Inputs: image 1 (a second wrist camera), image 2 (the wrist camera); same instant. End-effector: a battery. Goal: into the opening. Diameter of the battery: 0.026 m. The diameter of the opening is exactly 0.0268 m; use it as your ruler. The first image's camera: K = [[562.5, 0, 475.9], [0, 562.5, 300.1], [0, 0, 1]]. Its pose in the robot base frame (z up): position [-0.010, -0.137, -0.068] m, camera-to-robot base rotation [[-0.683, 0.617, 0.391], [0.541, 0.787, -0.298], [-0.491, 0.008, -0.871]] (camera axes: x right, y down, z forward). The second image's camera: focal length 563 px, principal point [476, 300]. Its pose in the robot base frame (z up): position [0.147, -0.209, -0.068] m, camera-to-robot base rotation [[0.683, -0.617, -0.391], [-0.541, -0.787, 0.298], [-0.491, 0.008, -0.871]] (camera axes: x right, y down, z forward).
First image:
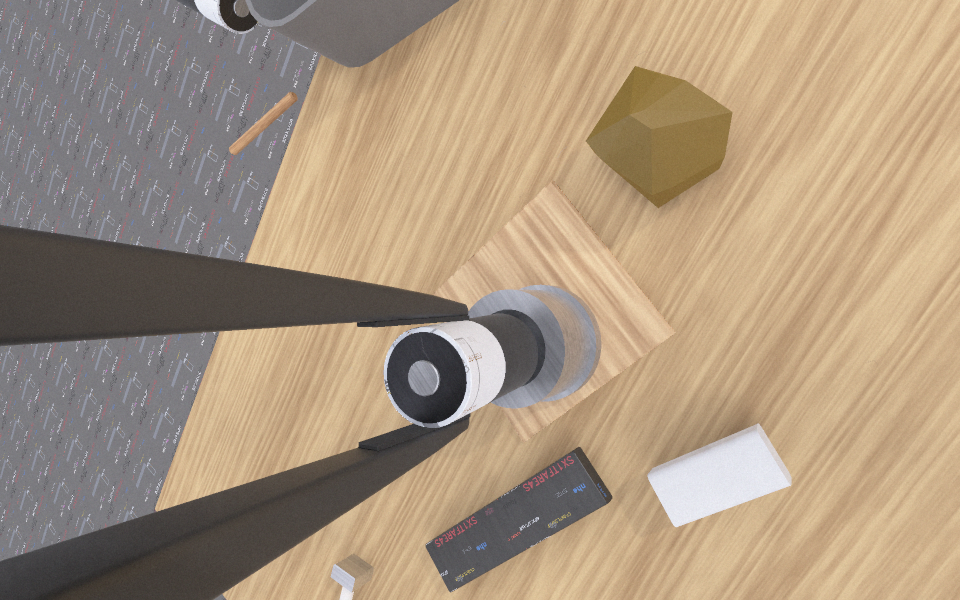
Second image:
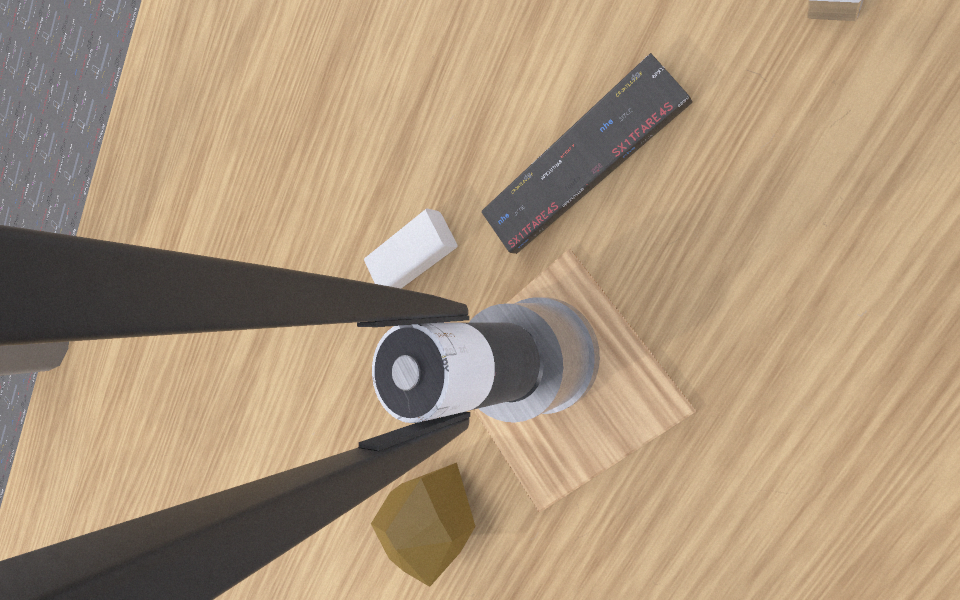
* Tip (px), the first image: [501, 352]
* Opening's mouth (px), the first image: [508, 348]
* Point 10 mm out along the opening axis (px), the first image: [495, 351]
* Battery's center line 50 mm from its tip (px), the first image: [425, 377]
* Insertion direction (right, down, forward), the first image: [0.49, -0.01, 0.87]
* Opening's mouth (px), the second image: [507, 362]
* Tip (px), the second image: [505, 361]
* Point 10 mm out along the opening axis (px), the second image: [493, 366]
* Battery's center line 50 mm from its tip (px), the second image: [407, 372]
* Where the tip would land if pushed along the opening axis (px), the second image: [509, 360]
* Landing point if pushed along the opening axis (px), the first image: [506, 351]
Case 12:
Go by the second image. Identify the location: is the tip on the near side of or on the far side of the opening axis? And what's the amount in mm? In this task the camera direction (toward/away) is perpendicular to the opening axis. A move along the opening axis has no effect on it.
Near side, 1.2 mm
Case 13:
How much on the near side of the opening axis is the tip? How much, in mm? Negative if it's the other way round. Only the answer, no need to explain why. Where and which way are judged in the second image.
1.2
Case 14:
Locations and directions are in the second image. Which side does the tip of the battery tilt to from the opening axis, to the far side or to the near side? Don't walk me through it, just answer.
Near side
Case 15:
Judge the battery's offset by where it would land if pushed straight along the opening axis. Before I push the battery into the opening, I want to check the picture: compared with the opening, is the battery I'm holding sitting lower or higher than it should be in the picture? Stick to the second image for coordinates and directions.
higher
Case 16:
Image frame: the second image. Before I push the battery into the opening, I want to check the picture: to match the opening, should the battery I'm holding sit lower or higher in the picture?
lower
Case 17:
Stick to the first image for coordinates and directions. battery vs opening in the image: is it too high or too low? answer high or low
low
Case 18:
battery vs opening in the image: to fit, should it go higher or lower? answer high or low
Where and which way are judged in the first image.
high
